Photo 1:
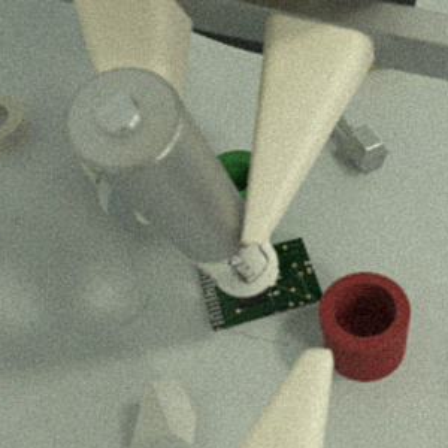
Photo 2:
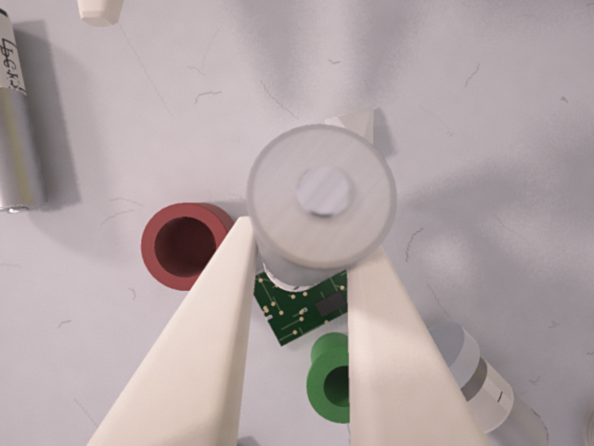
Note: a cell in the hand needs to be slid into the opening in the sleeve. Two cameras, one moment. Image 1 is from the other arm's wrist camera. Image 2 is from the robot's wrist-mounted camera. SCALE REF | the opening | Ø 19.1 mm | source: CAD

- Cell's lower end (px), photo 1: (247, 267)
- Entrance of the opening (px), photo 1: (364, 309)
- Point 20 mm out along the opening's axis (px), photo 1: (364, 269)
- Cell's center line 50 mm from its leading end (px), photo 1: (166, 170)
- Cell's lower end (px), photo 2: (295, 259)
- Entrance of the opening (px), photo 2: (185, 247)
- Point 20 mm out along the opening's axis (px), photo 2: (165, 256)
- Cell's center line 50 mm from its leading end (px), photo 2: (311, 220)
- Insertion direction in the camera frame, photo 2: [-0.04, -0.06, 1.00]
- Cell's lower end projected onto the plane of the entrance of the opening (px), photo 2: (294, 253)
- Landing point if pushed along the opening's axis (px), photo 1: (255, 289)
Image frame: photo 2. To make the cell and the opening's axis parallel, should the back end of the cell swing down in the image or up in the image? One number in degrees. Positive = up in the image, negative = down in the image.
-16
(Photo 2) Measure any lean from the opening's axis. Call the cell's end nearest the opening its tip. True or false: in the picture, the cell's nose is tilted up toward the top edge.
False
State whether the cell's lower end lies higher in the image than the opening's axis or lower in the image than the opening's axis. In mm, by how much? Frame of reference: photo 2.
Lower, 2.3 mm
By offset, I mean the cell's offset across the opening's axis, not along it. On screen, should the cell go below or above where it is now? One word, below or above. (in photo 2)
above
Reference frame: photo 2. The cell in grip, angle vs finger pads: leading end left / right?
Left
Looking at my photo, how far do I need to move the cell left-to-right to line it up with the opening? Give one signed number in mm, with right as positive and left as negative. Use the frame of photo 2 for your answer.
-33.8 mm
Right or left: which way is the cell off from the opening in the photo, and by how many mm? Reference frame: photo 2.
Right, 33.8 mm
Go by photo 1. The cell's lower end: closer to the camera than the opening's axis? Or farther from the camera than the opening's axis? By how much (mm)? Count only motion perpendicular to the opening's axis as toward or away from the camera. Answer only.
Farther, 13.9 mm
